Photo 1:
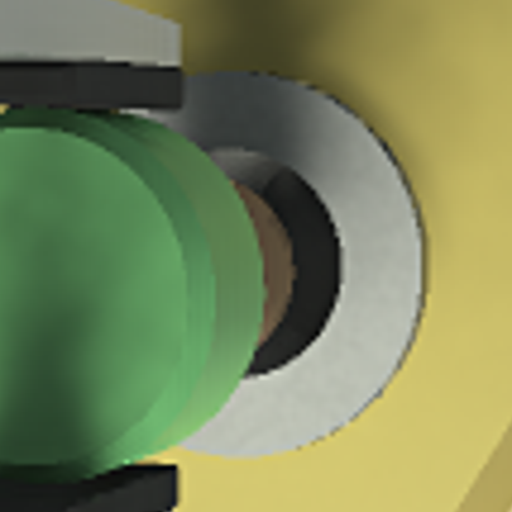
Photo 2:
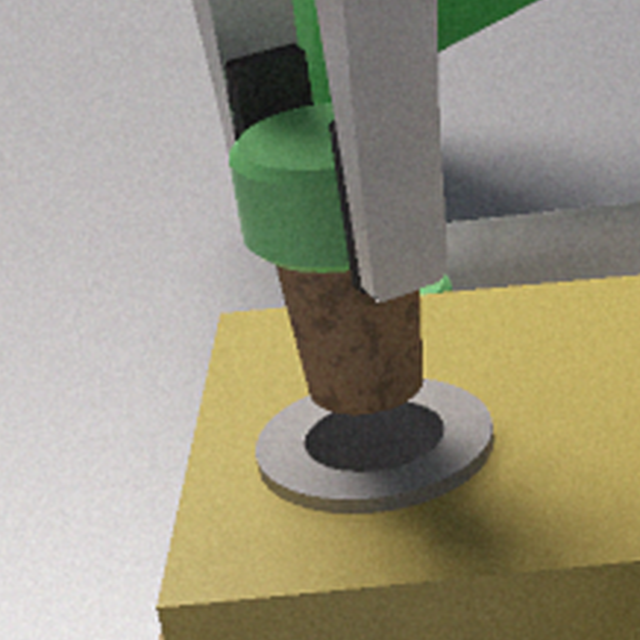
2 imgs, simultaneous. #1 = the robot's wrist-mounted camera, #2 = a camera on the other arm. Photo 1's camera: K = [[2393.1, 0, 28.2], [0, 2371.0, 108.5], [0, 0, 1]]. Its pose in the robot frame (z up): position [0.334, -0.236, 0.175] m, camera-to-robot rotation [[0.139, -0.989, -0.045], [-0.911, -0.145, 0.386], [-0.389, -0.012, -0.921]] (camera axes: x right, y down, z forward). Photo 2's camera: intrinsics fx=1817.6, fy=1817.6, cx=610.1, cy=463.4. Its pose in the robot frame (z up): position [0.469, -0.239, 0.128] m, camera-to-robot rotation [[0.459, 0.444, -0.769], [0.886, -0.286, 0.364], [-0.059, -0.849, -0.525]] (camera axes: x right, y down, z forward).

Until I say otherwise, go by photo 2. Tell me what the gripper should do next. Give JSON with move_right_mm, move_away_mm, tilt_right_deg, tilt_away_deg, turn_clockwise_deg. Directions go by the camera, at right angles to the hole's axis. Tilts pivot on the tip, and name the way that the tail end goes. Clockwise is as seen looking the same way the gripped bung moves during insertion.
{"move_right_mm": 0.1, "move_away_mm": 0.0, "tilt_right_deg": 0, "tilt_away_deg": 0, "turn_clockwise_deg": 0}
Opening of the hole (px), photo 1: (230, 263)
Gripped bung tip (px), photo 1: (201, 269)
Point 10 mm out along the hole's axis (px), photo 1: (174, 272)
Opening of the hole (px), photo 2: (374, 434)
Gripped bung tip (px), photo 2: (366, 386)
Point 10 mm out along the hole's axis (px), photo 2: (361, 344)
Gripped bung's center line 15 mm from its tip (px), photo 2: (345, 244)
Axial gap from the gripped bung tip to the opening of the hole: 5 mm
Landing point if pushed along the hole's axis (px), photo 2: (373, 434)
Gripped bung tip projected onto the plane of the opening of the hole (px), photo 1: (230, 264)
